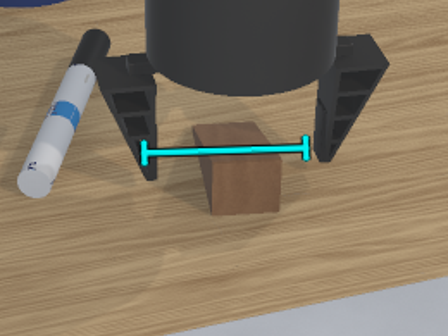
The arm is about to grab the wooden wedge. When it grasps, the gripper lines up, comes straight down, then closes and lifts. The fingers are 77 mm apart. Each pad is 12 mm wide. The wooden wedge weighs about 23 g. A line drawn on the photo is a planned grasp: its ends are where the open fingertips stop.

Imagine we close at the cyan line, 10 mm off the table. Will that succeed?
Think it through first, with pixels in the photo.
Open fingertips: [144, 153] and [305, 147]
Way in: clear.
The fingers overlap it by 8 mm from their tips.
Width at the pads: 31 mm
Once gripped, the pads press on it head-on.
Weight: about 23 g
Center of mass: [237, 163], 11 mm horizontally from the middle of where it's gripped
The pads can hold that.
Answer: Yes.
